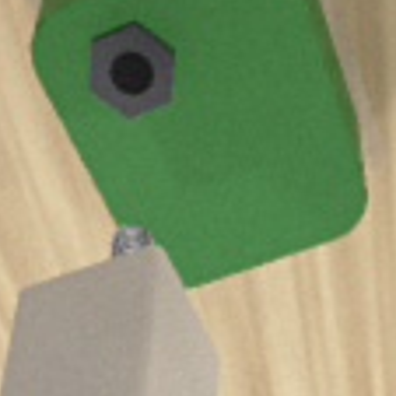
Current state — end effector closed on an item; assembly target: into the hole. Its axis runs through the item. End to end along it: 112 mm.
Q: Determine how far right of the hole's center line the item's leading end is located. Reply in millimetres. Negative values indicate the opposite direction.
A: 2.7

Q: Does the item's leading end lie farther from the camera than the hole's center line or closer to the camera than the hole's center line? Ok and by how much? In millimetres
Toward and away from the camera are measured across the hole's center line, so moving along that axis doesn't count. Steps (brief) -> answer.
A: Tip at (133, 242), hole at (131, 73)
Gap along the axis ≈ 24.3 mm
Pushed straight in, it lands at (142, 149)
Its miss has a component of 73.1 px farther from the camera
Scale that way ≈ 6.56 px/mm
Offset = 73.1 / 6.56 = 11.1 mm
So: farther, 11.1 mm
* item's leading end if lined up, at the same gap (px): (121, 164)
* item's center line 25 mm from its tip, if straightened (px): (121, 357)
